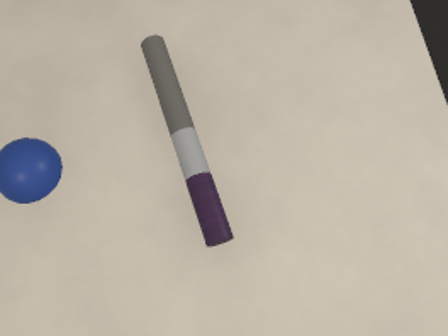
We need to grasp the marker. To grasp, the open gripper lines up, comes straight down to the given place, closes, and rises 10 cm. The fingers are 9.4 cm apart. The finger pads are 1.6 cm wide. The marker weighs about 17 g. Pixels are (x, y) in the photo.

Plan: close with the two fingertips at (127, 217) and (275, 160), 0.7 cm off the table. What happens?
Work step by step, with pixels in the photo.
Way in: clear.
The fingers overlap it by 0.9 cm from their tips.
Width at the pads: 1.6 cm
Once gripped, the pads press on it head-on.
Weight: about 17 g
Center of mass: (183, 134), 3.4 cm horizontally from the middle of where it's gripped
The pads can hold that.
Answer: It's held firmly, and lifts cleanly.
